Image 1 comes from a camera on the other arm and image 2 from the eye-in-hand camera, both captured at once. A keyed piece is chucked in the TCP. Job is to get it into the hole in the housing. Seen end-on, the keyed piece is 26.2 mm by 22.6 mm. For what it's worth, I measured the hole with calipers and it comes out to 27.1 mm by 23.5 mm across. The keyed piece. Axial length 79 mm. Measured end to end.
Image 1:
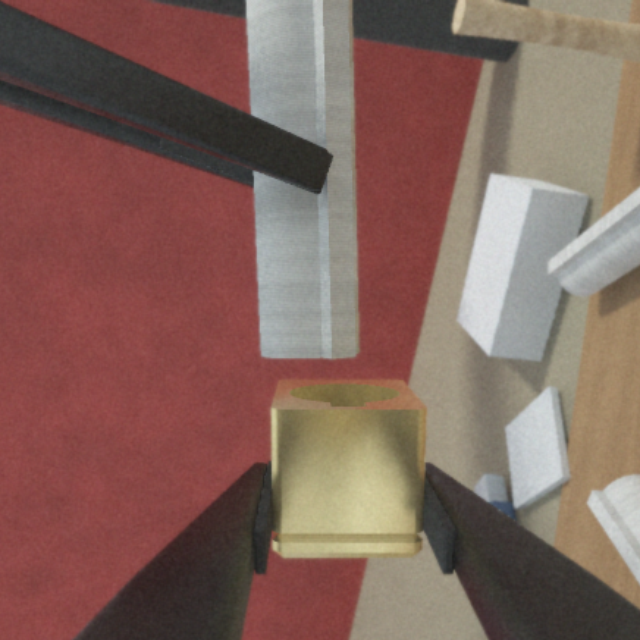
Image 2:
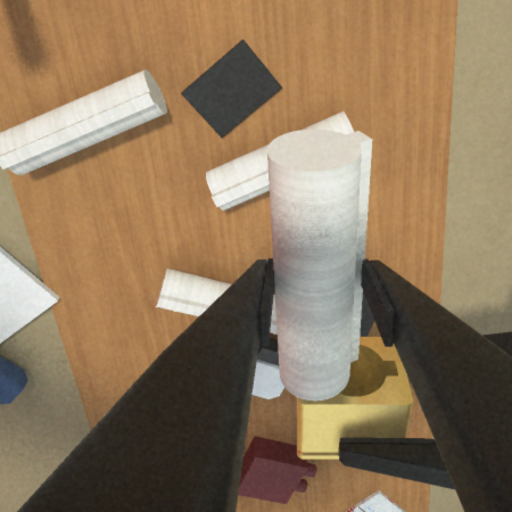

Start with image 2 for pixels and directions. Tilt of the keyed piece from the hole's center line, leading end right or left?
right
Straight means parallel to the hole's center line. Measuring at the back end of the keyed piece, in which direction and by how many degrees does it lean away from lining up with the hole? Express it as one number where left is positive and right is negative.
+1.5°
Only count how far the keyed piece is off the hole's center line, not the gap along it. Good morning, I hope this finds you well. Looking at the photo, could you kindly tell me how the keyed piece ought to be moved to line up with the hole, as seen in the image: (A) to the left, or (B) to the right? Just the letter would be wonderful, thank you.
B
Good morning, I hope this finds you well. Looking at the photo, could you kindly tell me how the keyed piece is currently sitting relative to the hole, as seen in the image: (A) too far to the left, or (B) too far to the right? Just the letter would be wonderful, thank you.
A
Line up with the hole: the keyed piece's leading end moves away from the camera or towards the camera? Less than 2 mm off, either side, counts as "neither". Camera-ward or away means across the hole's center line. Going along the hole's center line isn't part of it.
away
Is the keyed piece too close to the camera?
Yes.
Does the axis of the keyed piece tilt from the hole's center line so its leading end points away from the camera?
yes
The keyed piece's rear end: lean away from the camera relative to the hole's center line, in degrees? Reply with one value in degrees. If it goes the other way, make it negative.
-2.0
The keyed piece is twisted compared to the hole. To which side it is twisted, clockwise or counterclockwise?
Counterclockwise
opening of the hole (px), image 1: (344,392)
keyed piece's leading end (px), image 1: (310,353)
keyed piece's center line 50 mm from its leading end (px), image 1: (303,126)
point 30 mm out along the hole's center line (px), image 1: (345,248)
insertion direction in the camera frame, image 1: [0.00, 0.98, 0.18]
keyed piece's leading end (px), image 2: (314,370)
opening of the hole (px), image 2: (351,368)
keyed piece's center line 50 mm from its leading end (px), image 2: (314,246)
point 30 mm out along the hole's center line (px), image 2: (357,300)
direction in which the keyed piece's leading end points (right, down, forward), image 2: [0.02, 0.84, 0.54]
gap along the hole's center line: 7 mm
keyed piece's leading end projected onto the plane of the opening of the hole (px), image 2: (314,385)
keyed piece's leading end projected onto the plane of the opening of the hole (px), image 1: (310,382)
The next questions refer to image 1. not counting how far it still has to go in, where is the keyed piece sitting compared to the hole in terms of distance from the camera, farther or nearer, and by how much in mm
farther, 13 mm
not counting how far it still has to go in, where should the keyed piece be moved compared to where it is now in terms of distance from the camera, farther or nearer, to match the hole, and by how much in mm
nearer, 13 mm
